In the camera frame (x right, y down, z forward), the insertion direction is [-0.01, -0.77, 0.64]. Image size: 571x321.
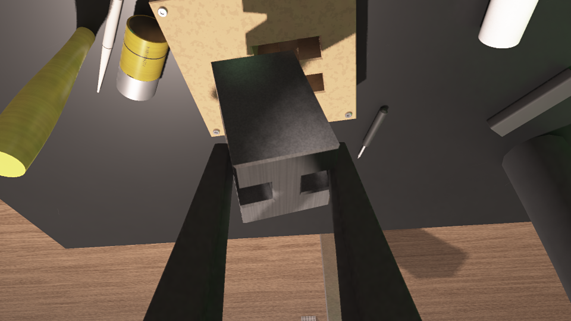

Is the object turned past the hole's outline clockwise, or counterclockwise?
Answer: clockwise

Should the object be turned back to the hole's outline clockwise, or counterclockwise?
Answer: counterclockwise

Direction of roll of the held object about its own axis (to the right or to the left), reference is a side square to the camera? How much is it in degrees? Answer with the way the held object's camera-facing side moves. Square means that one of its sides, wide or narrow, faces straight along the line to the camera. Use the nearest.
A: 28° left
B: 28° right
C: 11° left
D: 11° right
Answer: D

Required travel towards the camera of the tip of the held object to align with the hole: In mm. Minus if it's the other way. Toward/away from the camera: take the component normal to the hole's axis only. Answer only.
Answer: -15.3

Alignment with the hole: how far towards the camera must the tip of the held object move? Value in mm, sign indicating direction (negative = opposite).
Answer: -15.3

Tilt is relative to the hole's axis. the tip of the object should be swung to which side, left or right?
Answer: right

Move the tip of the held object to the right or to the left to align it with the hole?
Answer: Right

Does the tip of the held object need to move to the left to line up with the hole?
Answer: No

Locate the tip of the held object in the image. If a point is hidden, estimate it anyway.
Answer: x=254, y=88

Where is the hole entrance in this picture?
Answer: x=290, y=70

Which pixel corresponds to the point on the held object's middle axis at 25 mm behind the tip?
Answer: x=265, y=121

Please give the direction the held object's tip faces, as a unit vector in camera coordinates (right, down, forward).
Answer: [-0.25, -0.74, 0.62]

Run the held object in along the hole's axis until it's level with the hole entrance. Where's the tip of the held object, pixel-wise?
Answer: x=257, y=48

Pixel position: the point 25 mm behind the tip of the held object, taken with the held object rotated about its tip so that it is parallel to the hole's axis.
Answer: x=252, y=122
